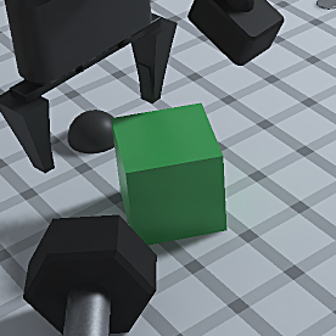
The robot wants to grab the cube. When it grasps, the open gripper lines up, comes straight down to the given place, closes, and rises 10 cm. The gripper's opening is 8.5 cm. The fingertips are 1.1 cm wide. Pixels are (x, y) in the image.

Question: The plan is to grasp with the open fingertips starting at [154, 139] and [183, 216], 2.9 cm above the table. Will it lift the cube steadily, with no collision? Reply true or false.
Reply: true
